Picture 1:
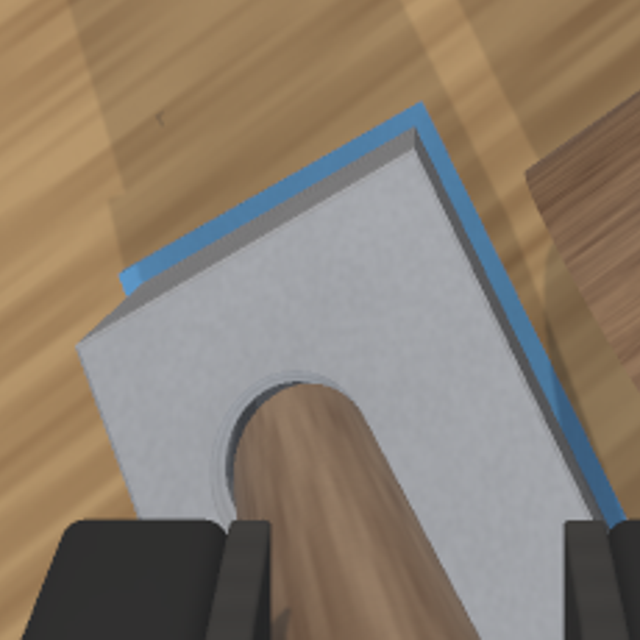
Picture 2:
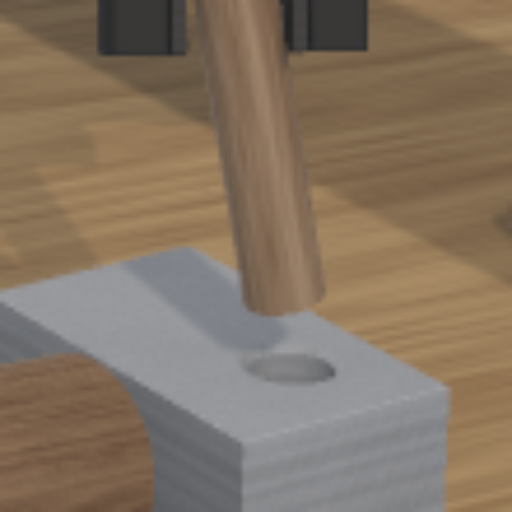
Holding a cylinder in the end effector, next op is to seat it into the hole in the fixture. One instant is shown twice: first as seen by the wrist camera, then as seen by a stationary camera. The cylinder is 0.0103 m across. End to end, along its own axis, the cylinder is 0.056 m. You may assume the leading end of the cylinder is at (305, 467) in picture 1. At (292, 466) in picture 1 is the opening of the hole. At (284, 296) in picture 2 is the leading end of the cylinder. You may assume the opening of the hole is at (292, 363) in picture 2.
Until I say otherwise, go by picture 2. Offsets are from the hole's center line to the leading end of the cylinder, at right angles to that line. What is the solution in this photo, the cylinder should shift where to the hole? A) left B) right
B

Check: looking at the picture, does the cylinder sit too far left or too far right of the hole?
Too far left
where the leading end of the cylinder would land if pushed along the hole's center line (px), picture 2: (281, 373)
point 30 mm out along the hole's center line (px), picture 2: (300, 140)
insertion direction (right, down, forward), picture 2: [-0.01, 0.94, 0.33]
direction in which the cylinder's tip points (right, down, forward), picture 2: [0.17, 0.91, 0.39]
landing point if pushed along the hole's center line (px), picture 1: (317, 419)
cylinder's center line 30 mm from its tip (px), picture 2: (249, 79)
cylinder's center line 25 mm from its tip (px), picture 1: (350, 620)

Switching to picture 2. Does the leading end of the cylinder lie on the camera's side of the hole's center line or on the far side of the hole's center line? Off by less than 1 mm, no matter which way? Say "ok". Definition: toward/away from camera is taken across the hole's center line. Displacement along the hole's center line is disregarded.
camera's side

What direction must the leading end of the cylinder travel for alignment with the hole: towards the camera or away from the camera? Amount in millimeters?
away, 3.5 mm

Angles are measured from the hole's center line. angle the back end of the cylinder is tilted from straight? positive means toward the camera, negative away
+5°

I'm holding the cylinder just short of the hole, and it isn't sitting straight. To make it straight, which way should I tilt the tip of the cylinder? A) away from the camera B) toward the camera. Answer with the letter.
B

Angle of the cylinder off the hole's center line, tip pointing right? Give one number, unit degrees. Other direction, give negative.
10

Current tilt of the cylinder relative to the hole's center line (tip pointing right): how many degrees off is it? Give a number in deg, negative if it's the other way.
10
